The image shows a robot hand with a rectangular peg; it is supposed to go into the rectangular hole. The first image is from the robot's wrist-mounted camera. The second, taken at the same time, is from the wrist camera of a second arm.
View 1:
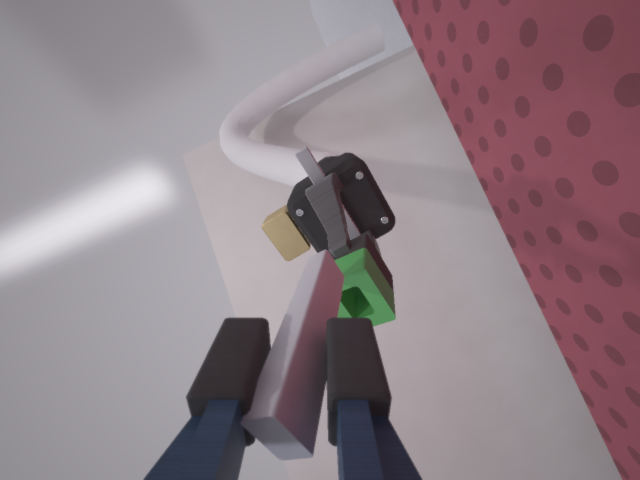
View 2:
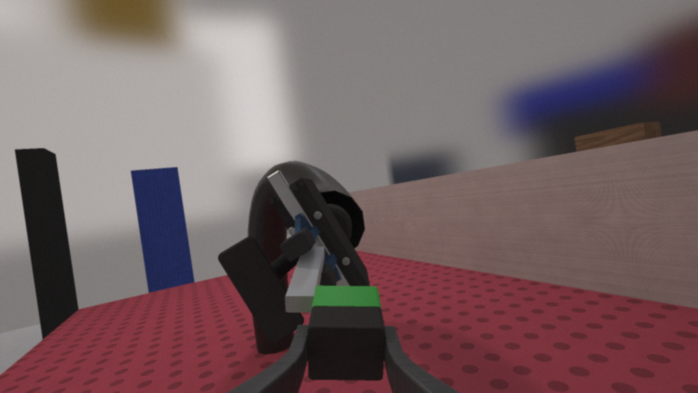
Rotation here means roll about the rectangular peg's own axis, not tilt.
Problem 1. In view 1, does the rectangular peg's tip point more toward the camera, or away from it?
away
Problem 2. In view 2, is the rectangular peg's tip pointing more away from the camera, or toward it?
toward
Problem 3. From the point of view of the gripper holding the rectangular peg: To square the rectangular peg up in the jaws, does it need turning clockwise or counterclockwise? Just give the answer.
clockwise
